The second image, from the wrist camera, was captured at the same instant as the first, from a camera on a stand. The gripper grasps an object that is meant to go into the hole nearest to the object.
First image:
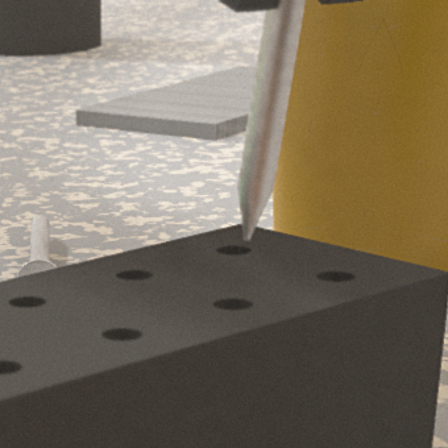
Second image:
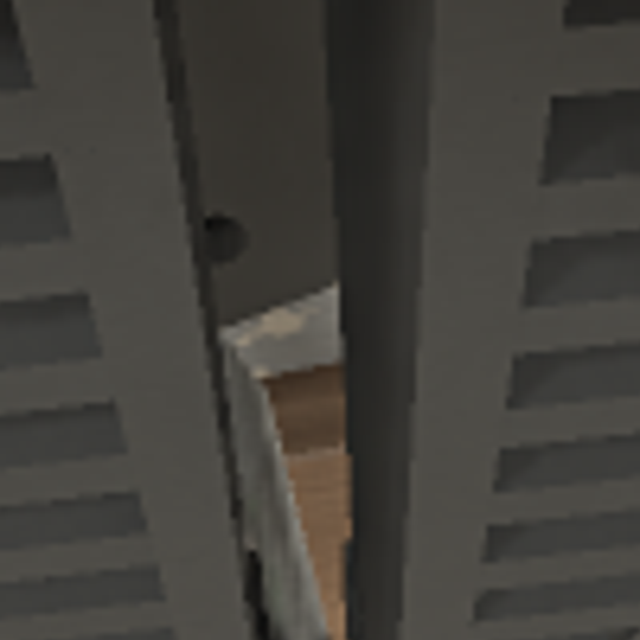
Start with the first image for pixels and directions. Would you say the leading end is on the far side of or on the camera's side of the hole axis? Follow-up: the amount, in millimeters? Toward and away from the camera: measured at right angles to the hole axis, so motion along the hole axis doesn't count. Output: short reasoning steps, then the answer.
The first image: leading end at x=246, y=239, hole at x=233, y=304
The second image: leading end at x=225, y=343, hole at x=215, y=240
Let g be the gap along the axis, d the offset away from the first image's camera, and s the offset to the right in the first image
s ≈ 1.2 mm
In the first image it looks 8.0 mm out along the axis: 0.96 g + 0.29 d = 8.0
In the second image it looks 8.0 mm out along the axis: 0.63 g - 0.7 d + 0.35 s = 8.0
Solving: g = 9.1 mm, d = -2.6 mm
=> camera's side, 2.6 mm

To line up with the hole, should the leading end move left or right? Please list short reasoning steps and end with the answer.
Leading end at x=246, y=239, hole at x=233, y=304
Gap along the axis ≈ 9.1 mm
Pushed straight in, it lands at x=242, y=310
Its miss has a component of 9.8 px right
Scale that way ≈ 8.1 px/mm
Offset = 9.8 / 8.1 = 1.2 mm
=> left

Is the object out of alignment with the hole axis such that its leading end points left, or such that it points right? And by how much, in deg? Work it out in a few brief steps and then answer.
Leading end at x=246, y=239
20 mm back along its center line: x=273, y=76
If it were straight, that would be at x=255, y=75
The difference has a component of 18.3 px right
At about 8.73 px/mm, that's 18.3 / 8.73 = 2.1 mm
Its rear end leans asin(2.1 / 20) = 6° that way, so its leading end points left
=> left, 6°
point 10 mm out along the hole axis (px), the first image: x=237, y=227
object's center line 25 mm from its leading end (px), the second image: x=284, y=582
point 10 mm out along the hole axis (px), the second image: x=224, y=321
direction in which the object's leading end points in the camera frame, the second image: [-0.16, -0.75, 0.64]
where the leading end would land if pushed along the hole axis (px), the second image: x=217, y=268

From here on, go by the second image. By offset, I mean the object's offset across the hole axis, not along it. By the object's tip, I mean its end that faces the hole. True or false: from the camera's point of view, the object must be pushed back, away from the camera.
False

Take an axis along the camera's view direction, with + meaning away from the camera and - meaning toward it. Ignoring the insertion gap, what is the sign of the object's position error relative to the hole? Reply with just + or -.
+
